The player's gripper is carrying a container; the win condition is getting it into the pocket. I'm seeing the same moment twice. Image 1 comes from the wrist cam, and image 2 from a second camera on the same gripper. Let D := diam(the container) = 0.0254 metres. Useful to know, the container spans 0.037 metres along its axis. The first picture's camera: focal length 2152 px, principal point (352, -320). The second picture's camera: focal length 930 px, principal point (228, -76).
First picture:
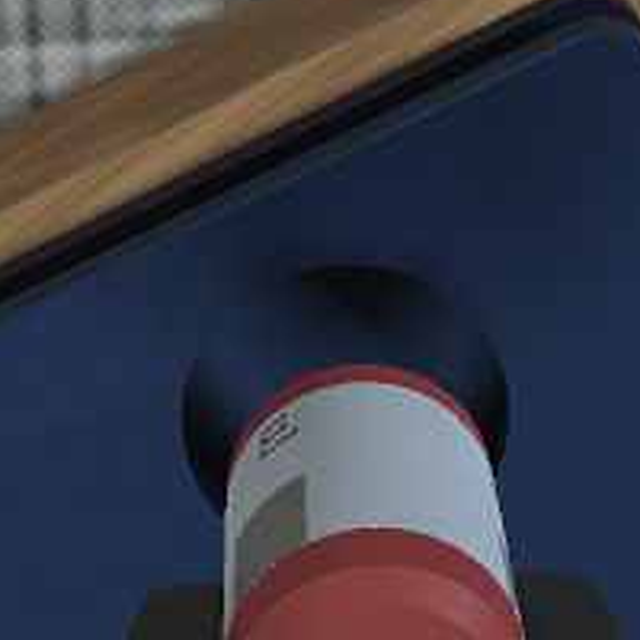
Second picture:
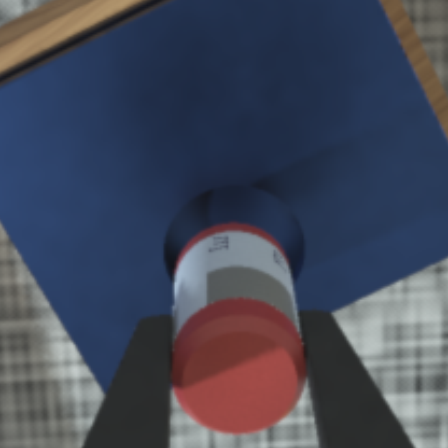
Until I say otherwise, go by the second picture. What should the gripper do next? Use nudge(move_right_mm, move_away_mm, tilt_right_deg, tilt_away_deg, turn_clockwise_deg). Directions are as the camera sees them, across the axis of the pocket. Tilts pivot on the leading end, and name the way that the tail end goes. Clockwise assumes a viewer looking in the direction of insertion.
nudge(0.9, 0.8, 0, -1, 0)
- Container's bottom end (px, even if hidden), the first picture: (358, 475)
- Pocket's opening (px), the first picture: (345, 418)
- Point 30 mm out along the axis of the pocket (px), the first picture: (357, 596)
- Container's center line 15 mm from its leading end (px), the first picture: (366, 564)
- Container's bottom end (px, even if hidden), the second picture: (232, 270)
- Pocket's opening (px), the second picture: (234, 251)
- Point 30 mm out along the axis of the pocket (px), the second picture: (241, 329)
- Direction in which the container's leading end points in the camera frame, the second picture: [-0.03, -0.20, 0.98]
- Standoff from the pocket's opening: 9.4 mm
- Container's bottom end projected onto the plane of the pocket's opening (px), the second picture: (230, 248)
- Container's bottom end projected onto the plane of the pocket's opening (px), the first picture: (355, 425)
